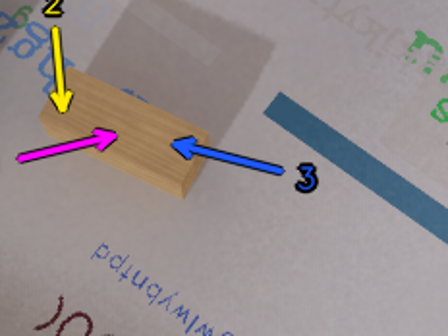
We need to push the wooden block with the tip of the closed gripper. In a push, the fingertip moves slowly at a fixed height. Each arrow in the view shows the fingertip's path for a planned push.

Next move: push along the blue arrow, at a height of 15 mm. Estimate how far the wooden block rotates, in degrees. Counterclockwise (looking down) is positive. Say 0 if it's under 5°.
0

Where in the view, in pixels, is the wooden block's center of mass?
(125, 133)

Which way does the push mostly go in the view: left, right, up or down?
left

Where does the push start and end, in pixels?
From (280, 170) to (176, 144)
